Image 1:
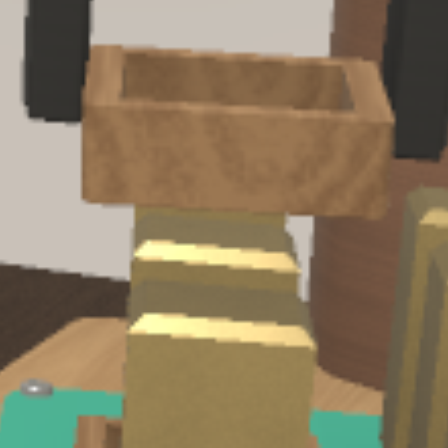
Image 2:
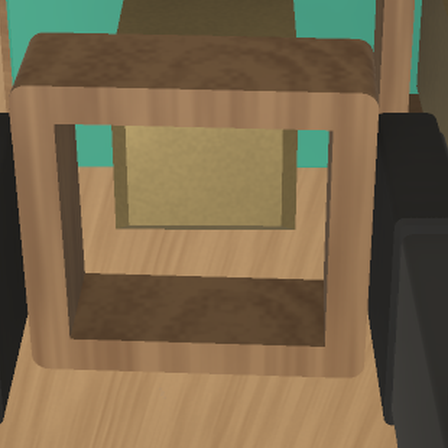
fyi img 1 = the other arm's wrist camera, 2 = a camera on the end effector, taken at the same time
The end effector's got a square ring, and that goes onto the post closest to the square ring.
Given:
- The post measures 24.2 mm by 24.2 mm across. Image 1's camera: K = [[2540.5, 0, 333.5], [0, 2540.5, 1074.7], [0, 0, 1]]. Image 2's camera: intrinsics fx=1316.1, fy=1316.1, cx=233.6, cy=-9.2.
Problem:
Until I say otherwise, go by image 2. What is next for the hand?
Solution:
Tilt the square ring's rear end 3.2° nearer to the camera, pivoting on its leading end. Move the square ring 6.6 mm further from the camera. Then push it straight on.
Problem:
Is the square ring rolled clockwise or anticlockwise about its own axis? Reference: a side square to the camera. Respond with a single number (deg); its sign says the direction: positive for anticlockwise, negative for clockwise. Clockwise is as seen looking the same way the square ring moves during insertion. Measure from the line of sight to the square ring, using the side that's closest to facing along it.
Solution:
6.2
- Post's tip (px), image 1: (222, 302)
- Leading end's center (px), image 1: (232, 176)
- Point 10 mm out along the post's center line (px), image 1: (228, 224)
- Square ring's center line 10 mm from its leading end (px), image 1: (235, 95)
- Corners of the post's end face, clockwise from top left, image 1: (146, 278), (295, 292), (302, 327), (145, 313)
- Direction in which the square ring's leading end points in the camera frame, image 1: [-0.07, 0.84, 0.53]
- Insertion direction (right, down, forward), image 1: [-0.10, 0.87, 0.48]
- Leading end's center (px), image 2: (202, 177)
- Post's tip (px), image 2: (204, 159)
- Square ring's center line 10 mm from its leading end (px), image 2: (196, 230)
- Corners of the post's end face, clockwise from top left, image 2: (123, 90), (283, 91), (281, 225), (129, 225)
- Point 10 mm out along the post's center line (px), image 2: (202, 202)
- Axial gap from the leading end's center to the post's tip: 14.8 mm
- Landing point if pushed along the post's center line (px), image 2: (205, 115)
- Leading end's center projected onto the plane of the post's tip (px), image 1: (223, 291)
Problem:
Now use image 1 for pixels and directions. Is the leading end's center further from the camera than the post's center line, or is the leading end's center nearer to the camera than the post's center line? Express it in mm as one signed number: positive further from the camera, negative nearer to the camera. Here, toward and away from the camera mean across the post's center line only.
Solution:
6.6
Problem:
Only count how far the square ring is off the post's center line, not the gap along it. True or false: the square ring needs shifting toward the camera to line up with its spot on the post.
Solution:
True
